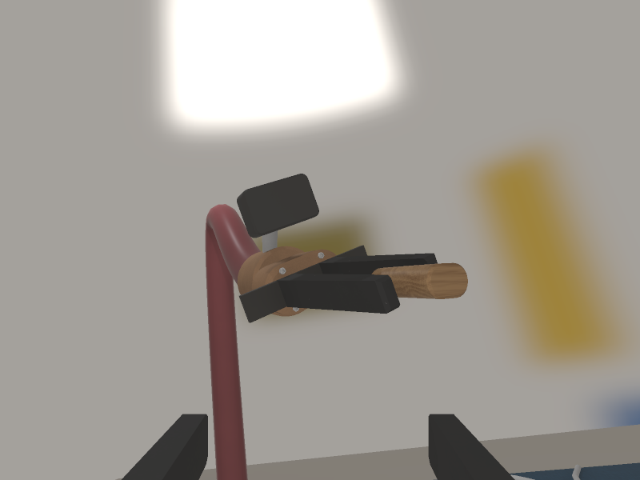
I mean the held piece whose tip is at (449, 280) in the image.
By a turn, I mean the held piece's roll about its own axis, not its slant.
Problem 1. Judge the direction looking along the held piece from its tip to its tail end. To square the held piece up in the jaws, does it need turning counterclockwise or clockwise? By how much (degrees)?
19 deg counterclockwise
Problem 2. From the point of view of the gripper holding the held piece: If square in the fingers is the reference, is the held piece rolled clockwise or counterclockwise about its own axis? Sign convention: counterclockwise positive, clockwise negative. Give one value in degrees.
19
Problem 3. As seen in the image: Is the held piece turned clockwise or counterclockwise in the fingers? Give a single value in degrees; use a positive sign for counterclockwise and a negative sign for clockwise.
-19
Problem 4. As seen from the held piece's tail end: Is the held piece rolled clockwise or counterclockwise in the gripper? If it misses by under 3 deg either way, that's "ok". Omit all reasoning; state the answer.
Counterclockwise
